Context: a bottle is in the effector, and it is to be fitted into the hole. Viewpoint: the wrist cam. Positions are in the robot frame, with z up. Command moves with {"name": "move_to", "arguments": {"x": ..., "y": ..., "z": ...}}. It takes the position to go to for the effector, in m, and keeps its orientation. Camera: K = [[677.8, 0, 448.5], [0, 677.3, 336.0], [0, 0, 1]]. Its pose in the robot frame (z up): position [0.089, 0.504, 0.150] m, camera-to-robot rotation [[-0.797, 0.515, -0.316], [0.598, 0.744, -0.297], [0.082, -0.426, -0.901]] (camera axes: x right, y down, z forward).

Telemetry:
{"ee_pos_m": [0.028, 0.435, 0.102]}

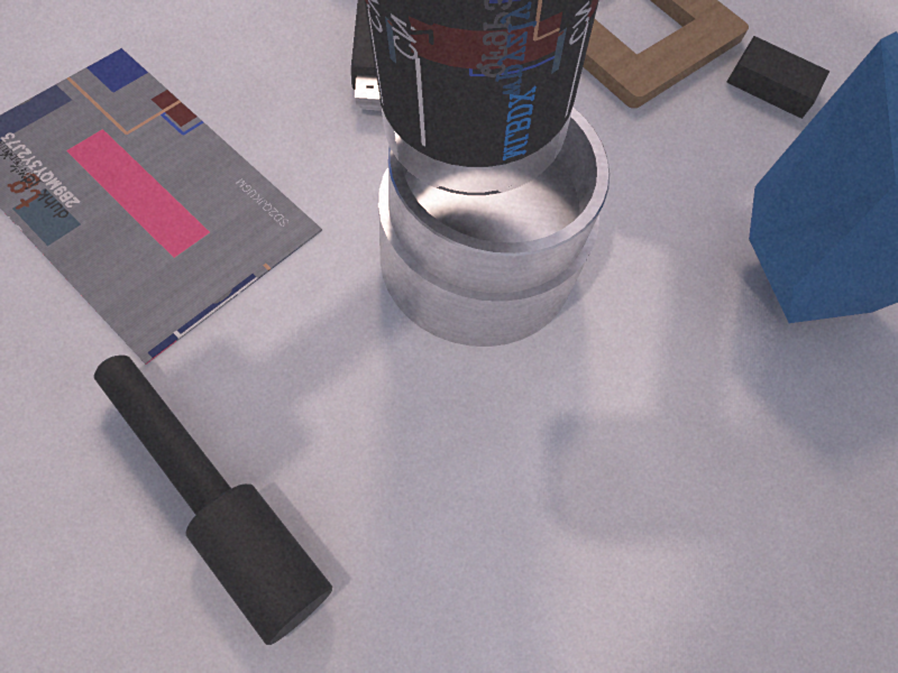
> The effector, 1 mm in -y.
{"name": "move_to", "arguments": {"x": 0.028, "y": 0.434, "z": 0.102}}

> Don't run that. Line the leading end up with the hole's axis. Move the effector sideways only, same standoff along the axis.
{"name": "move_to", "arguments": {"x": 0.025, "y": 0.441, "z": 0.102}}
